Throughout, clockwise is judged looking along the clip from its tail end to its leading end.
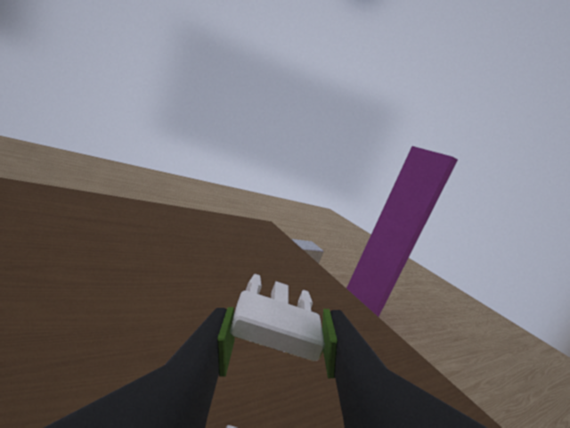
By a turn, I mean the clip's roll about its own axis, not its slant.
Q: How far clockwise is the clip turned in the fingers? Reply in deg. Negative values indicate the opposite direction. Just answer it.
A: 19
